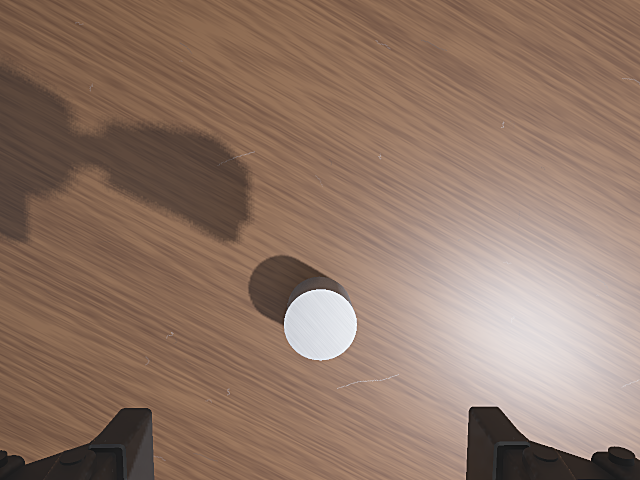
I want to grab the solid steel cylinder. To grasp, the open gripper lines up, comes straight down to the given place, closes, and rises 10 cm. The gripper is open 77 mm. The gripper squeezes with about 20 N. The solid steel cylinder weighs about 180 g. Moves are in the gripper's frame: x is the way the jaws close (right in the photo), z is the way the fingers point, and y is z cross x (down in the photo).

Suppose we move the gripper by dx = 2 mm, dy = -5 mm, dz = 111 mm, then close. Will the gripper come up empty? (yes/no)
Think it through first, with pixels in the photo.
Open fingertips: [235, 309] and [396, 308]
Their height above the table: 11 mm
Way in: clear.
The fingers overlap it by 19 mm from their tips.
Width at the pads: 31 mm
Once gripped, the pads press on it head-on.
Weight: about 180 g
Center of mass: [319, 316], 2 mm horizontally from the middle of where it's gripped
The pads can hold that.
Answer: no
